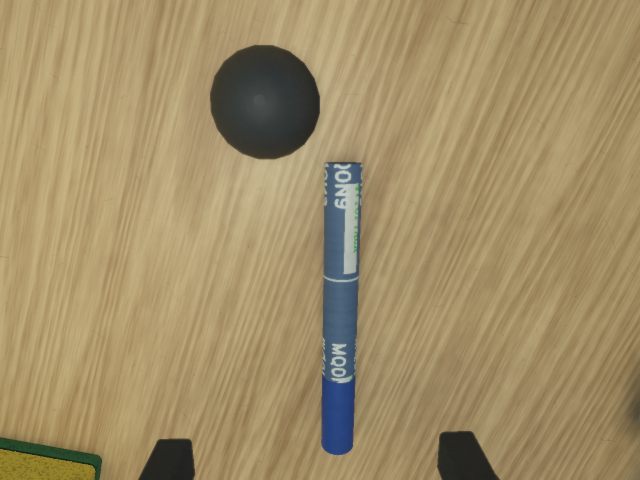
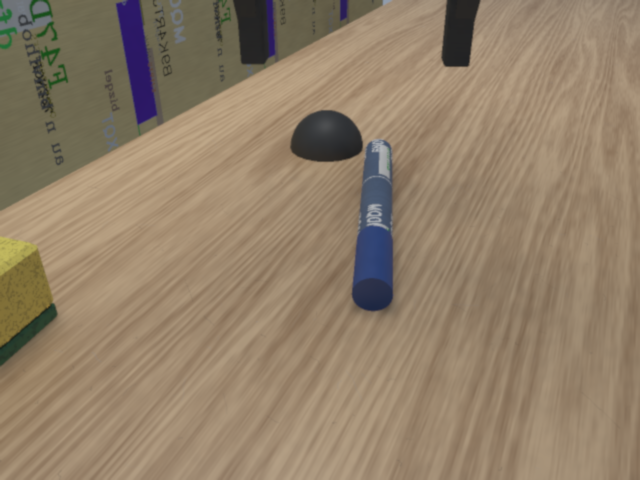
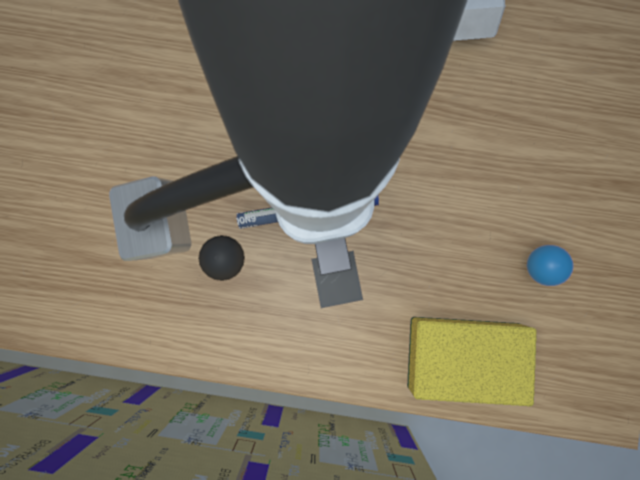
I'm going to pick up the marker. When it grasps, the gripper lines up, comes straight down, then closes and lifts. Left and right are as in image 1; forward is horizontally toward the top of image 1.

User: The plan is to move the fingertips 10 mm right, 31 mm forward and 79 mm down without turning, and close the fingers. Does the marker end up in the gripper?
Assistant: Yes

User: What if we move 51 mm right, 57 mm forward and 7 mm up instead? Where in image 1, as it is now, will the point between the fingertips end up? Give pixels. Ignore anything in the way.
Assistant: (522, 278)

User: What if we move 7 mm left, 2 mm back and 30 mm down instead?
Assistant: (295, 395)

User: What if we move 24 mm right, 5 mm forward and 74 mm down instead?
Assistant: (365, 324)
